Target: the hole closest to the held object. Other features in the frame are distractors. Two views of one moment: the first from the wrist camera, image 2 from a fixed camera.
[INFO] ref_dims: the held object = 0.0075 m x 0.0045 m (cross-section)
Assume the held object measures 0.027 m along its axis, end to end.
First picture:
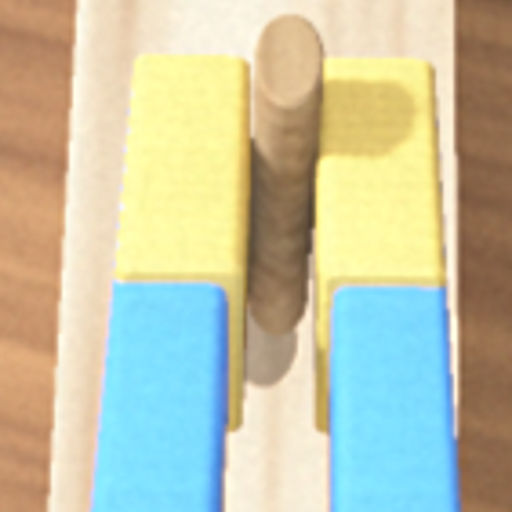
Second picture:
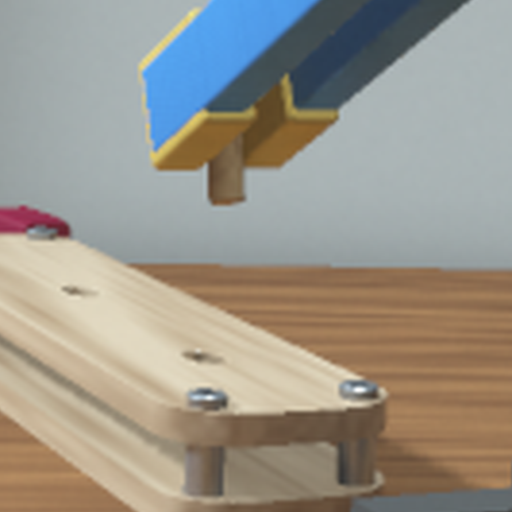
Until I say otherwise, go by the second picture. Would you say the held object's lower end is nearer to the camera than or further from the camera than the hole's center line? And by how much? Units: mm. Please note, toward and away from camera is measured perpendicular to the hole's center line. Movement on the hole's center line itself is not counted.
Nearer, 2 mm

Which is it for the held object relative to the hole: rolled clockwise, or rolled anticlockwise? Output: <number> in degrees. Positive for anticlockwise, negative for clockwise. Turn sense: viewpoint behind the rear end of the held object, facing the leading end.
0

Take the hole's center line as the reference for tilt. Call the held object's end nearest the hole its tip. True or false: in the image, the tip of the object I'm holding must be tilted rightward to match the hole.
False

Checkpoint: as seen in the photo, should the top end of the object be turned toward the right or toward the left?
right

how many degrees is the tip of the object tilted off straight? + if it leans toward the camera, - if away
+15°

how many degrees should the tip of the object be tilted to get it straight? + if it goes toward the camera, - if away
-15°
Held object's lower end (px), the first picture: (277, 294)
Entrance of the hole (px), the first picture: (265, 335)
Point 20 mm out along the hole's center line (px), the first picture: (265, 260)
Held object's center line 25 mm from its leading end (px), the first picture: (288, 81)
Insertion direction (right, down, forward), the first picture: [-0.03, 0.37, 0.93]
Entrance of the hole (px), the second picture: (205, 356)
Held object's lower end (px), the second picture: (227, 202)
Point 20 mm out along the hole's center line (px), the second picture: (211, 211)
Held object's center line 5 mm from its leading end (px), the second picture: (225, 166)
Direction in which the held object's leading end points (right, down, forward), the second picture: [0.05, 0.96, -0.29]
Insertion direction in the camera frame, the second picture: [-0.04, 1.00, -0.04]
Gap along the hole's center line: 22 mm
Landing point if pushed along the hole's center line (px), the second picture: (220, 361)
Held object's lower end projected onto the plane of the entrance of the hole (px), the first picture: (276, 371)

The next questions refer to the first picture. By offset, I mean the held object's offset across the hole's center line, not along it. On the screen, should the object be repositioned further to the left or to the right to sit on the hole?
It should be repositioned further to the left.

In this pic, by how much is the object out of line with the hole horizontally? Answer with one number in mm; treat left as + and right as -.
-1 mm

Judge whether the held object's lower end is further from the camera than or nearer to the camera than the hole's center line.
Nearer

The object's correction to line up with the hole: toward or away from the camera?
Away
